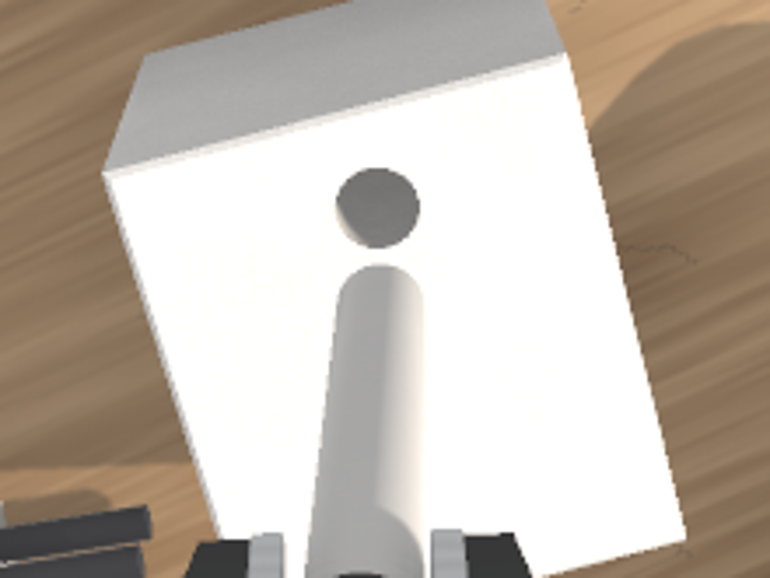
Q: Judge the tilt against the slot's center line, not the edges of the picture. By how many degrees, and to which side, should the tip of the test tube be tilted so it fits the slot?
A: 2° to the left
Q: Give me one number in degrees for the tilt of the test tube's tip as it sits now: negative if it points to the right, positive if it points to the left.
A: -2°
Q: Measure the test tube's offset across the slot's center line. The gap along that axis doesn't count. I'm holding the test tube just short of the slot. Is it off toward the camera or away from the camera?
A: It's off away from the camera.
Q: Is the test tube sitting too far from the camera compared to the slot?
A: Yes
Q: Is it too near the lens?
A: No
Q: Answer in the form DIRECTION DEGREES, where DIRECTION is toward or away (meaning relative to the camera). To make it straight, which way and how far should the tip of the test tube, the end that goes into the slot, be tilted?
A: toward 2
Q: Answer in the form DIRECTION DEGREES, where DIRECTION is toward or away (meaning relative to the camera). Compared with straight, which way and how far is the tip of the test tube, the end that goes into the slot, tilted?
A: away 2
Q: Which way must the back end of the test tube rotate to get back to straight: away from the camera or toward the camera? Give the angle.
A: Away from the camera, 2°
